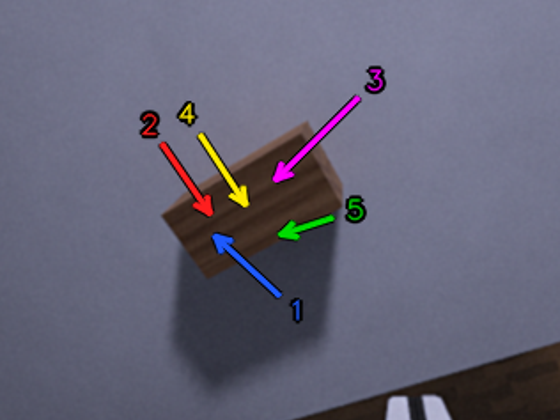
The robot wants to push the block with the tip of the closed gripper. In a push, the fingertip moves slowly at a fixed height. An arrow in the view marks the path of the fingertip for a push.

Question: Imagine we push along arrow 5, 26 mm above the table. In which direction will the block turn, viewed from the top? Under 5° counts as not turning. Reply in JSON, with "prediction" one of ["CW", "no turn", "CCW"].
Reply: {"prediction": "no turn"}
